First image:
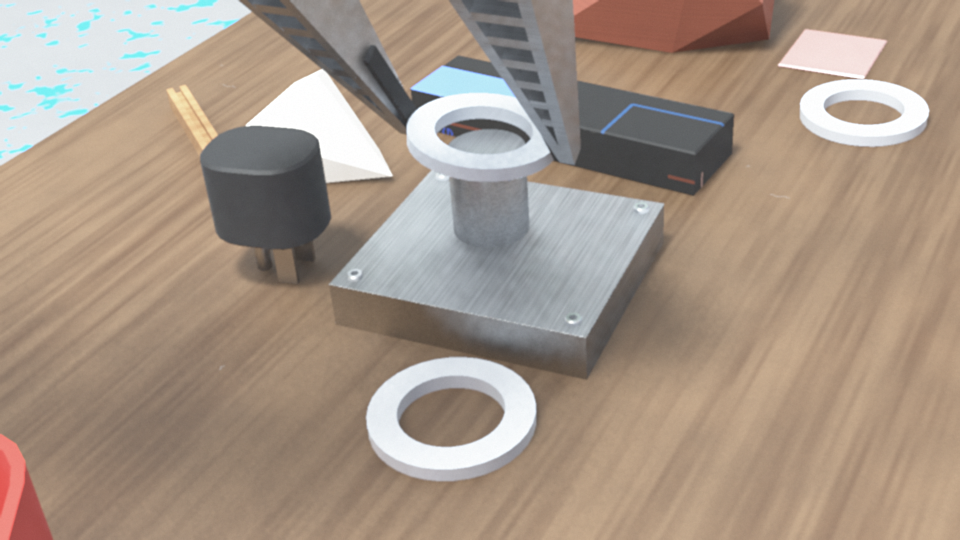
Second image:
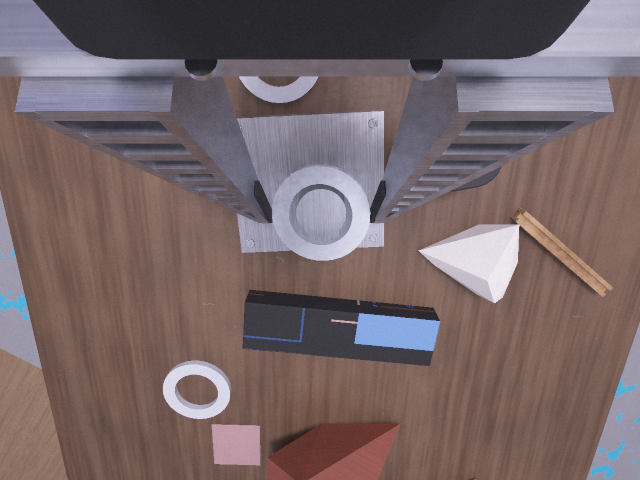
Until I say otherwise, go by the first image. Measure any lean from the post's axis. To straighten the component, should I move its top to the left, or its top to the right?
Top to the left
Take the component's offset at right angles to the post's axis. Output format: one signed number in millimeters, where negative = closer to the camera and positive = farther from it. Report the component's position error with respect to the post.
-1.0
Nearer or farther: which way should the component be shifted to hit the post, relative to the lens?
Farther
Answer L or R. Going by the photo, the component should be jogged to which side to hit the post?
R
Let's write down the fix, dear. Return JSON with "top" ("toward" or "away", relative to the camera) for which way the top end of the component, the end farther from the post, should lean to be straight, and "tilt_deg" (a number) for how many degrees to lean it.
{"top": "away", "tilt_deg": 2}
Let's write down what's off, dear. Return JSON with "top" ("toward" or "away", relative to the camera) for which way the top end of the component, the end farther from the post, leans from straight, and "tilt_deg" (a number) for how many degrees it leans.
{"top": "toward", "tilt_deg": 2}
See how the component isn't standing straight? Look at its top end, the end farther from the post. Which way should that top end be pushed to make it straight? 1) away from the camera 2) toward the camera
1
